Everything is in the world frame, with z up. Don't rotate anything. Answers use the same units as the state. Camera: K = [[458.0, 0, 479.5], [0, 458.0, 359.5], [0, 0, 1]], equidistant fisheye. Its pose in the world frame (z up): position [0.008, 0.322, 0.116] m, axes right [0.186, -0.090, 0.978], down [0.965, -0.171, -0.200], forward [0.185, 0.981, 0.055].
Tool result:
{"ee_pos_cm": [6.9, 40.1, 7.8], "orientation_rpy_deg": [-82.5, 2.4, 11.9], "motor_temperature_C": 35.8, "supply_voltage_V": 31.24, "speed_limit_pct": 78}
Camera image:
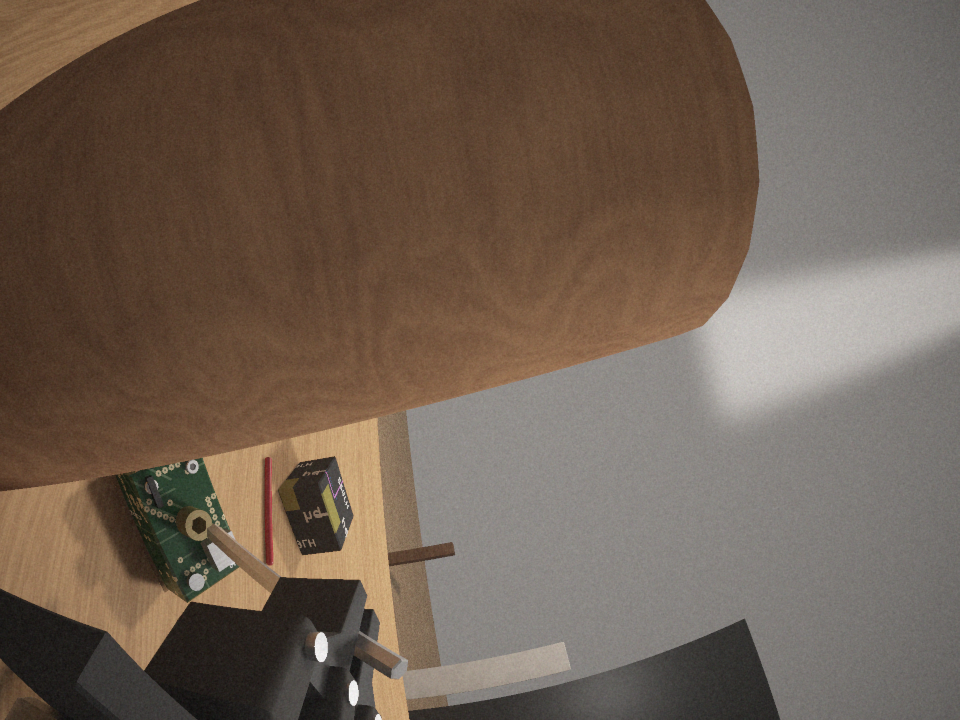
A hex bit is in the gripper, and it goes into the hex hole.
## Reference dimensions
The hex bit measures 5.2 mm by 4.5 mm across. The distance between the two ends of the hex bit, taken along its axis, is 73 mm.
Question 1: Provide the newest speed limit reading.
78%
